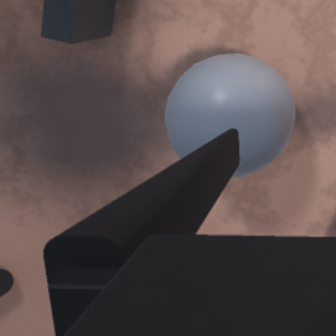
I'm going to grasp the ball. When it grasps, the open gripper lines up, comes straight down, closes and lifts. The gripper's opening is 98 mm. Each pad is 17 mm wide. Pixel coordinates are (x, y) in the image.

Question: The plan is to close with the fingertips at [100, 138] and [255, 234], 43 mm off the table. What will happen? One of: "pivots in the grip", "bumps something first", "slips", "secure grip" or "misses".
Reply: misses
